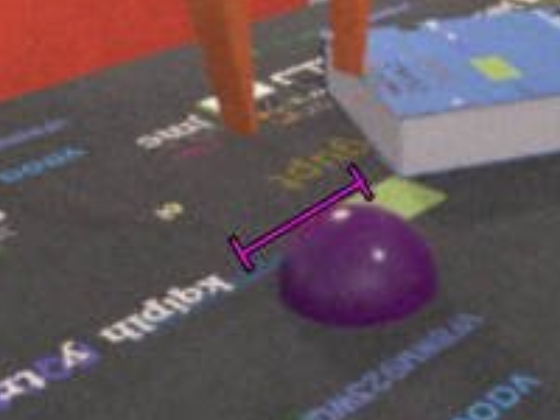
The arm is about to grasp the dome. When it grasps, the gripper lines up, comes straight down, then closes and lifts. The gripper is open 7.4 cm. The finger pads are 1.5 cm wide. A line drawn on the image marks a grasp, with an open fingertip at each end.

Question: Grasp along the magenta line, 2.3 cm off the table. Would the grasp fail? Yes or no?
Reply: Yes
